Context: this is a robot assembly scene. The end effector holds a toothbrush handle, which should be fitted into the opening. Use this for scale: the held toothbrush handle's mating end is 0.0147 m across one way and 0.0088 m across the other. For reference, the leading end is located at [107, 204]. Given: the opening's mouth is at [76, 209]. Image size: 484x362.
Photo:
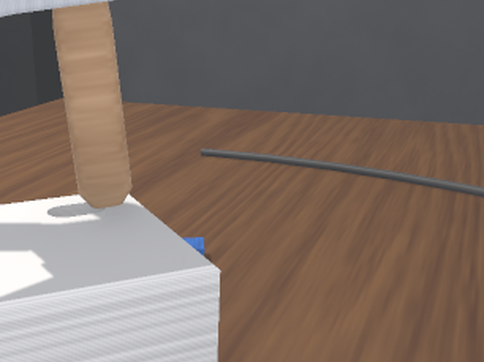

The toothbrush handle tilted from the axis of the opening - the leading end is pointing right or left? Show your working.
Leading end at [107, 204]
30 mm back along its center line: [92, 94]
If it were straight, that would be at [102, 93]
The difference has a component of 10.5 px left
At about 3.88 px/mm, that's 10.5 / 3.88 = 2.7 mm
Its upper end leans asin(2.7 / 30) = 5° that way, so its leading end points right
Answer: Right
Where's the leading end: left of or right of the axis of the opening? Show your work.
Leading end at [107, 204], opening at [76, 209]
Gap along the axis ≈ 0.5 mm
Pushed straight in, it lands at [107, 206]
Its miss has a component of 31.3 px right
Scale that way ≈ 3.64 px/mm
Offset = 31.3 / 3.64 = 8.6 mm
Answer: Right
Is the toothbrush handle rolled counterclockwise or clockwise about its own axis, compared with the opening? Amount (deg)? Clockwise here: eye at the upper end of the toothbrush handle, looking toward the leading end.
14° clockwise
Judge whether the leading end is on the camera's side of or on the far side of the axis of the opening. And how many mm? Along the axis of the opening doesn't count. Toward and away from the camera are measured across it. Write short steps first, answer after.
Leading end at [107, 204], opening at [76, 209]
Gap along the axis ≈ 0.5 mm
Pushed straight in, it lands at [107, 206]
Its miss has a component of 2.0 px away from the camera
Scale that way ≈ 1.17 px/mm
Offset = 2.0 / 1.17 = 1.7 mm
Answer: 1.7 mm to the far side
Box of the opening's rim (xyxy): [47, 202, 104, 217]
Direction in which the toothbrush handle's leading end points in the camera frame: [0.12, 0.91, 0.40]
